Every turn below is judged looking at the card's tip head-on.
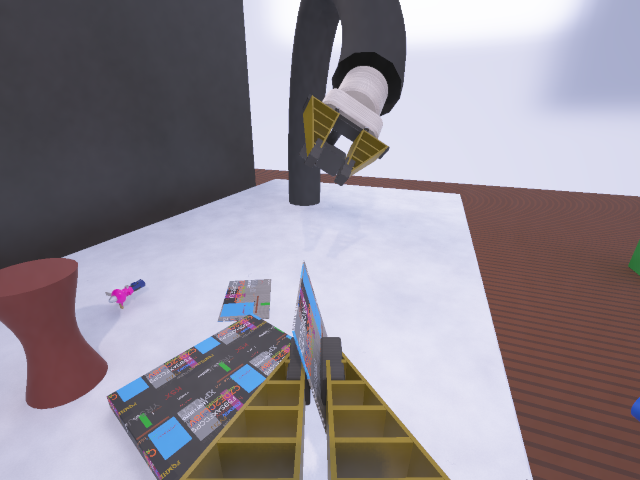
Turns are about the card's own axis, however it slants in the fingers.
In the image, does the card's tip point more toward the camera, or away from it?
away

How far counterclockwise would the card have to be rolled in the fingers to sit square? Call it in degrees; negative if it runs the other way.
16

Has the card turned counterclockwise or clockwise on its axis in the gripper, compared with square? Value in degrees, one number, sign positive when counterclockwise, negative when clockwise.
-16
